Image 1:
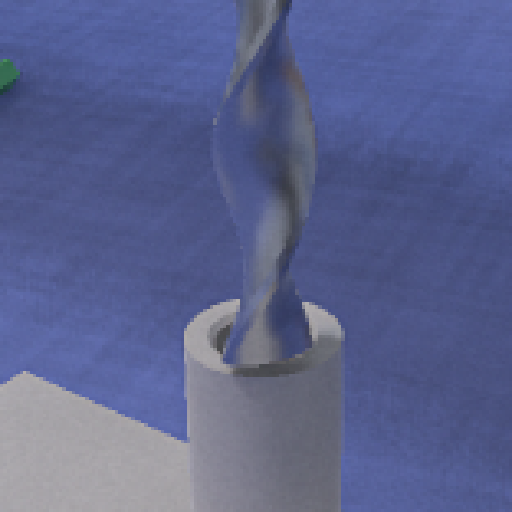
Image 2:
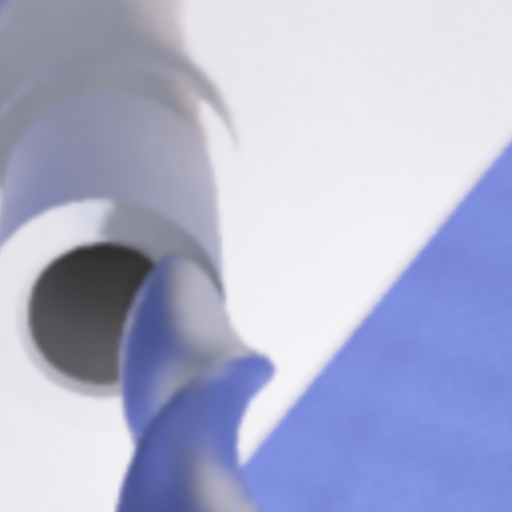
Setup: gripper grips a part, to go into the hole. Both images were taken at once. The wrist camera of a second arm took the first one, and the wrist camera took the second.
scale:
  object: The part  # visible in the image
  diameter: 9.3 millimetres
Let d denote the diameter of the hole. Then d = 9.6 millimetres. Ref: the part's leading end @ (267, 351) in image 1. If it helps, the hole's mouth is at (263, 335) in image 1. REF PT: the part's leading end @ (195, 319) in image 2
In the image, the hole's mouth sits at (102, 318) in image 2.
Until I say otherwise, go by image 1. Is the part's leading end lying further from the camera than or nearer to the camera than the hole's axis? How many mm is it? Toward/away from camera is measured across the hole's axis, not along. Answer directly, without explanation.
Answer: 6 mm nearer
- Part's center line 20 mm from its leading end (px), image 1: (264, 155)
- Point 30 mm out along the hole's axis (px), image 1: (257, 43)
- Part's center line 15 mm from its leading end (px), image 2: (199, 414)
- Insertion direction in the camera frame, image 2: [0.05, -0.36, 0.93]
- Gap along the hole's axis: 2 mm
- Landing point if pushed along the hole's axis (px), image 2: (194, 309)
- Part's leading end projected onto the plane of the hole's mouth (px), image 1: (267, 366)
